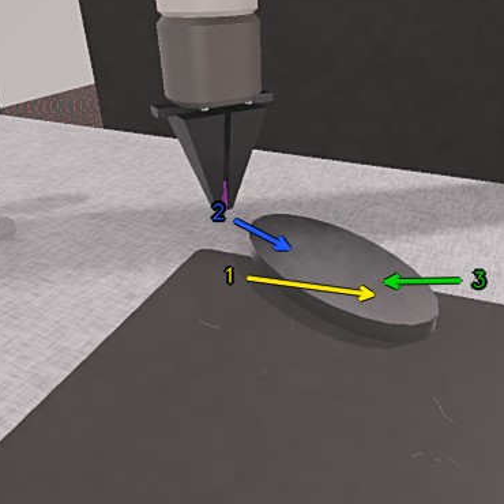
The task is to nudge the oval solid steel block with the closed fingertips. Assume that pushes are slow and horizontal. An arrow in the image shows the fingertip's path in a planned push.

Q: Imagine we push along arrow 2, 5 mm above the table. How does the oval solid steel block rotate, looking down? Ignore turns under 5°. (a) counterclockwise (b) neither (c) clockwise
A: b
